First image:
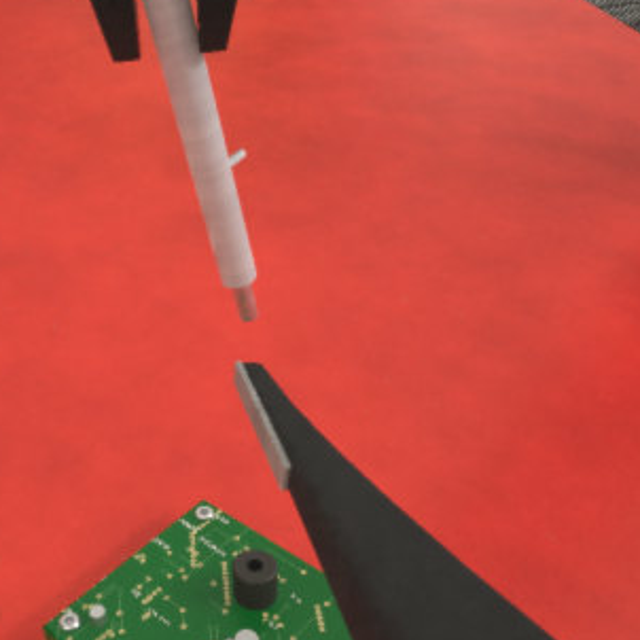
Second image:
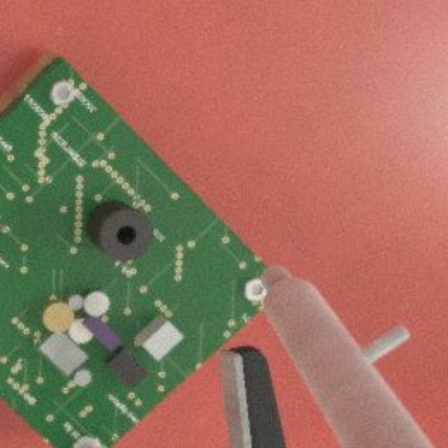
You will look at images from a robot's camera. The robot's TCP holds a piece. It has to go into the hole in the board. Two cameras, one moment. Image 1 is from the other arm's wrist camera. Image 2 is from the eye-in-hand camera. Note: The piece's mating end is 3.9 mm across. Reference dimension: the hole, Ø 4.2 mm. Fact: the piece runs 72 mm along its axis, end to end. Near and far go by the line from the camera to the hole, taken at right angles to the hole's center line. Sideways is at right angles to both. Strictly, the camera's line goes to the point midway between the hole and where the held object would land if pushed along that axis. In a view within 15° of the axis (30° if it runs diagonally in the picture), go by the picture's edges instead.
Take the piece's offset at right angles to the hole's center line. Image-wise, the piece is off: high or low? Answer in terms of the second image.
High

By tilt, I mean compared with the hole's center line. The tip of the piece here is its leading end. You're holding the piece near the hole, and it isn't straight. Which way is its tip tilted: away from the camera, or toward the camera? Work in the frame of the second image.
away

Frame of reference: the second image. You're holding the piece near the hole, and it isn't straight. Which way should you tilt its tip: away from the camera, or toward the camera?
toward

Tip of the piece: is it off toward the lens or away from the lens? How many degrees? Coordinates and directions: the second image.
Away from the lens, 6.6°

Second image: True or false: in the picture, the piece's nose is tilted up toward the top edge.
True

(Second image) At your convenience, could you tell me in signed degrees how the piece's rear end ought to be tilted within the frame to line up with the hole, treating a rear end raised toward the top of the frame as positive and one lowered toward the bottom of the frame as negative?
+11.4°

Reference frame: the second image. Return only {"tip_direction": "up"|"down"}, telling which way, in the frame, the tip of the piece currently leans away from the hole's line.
{"tip_direction": "up"}
